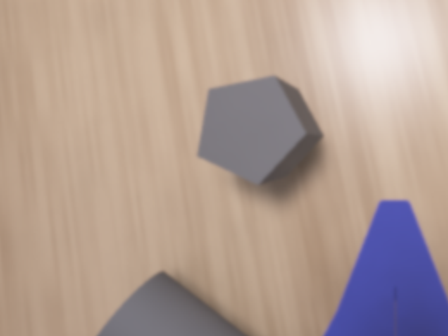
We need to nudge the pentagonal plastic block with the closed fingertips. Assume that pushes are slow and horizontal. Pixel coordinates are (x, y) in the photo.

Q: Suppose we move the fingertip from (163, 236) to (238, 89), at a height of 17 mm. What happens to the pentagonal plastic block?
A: It slides, and turns clockwise by about 50° (seen from above).
